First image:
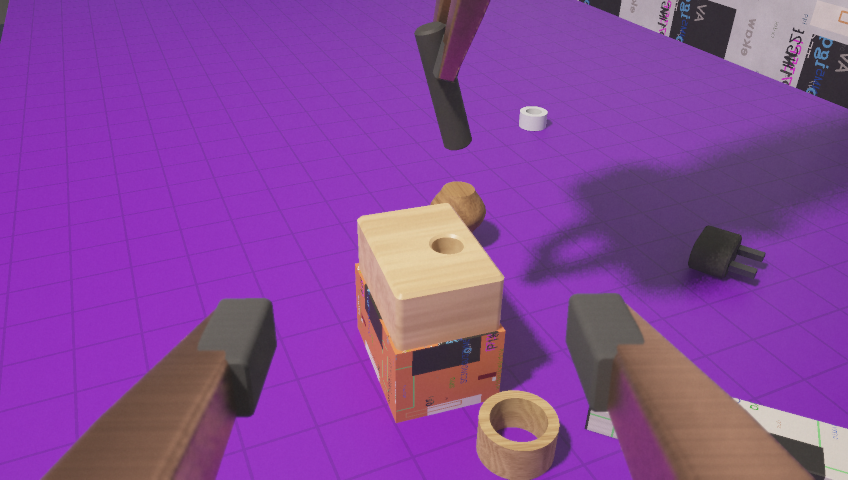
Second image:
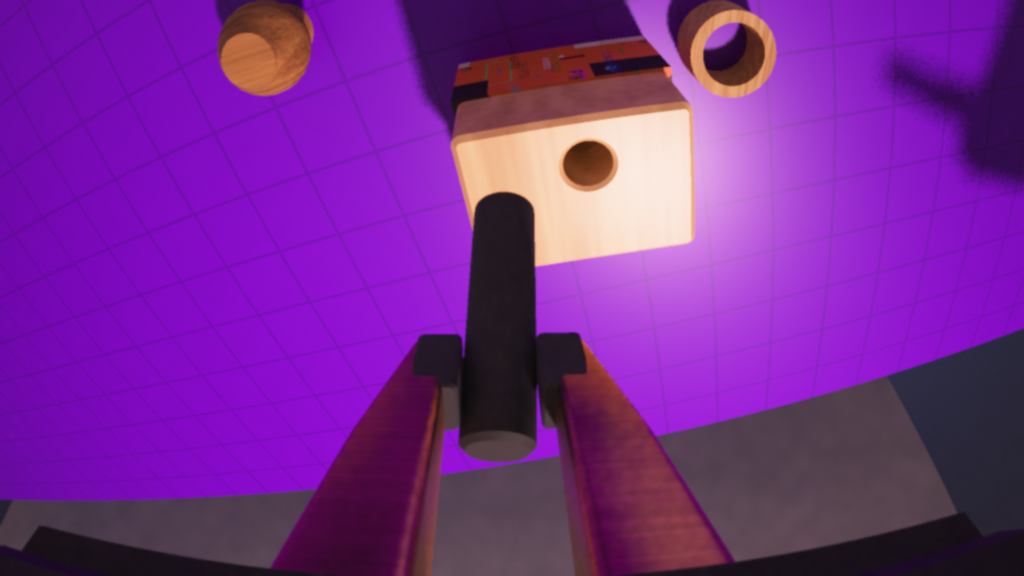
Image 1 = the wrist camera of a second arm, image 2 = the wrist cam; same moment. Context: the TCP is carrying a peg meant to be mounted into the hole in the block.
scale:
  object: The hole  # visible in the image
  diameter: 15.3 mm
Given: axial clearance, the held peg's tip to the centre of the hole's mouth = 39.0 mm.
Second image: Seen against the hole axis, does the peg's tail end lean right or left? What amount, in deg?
left, 4.2°
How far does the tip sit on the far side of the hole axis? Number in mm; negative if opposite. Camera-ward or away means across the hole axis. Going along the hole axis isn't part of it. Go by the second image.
-12.4
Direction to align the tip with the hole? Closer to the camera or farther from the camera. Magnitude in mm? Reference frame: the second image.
farther, 12.4 mm
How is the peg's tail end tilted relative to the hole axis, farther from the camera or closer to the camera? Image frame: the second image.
farther
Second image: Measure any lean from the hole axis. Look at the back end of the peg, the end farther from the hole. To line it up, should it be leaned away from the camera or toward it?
Toward it
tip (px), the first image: (458,144)
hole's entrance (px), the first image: (447,243)
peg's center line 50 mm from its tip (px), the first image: (432,42)
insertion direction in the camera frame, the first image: [-0.02, 0.85, 0.53]
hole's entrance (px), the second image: (588,165)
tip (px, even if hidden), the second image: (504,209)
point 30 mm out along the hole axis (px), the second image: (603,219)
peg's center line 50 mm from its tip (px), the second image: (498,413)
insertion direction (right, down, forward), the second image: [0.00, -0.62, 0.79]
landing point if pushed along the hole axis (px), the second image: (503,139)
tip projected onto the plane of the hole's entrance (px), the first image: (455,215)
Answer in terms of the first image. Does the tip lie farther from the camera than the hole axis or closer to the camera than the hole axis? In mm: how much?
farther, 26.1 mm
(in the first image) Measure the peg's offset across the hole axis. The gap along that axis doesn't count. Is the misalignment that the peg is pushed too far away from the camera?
Yes
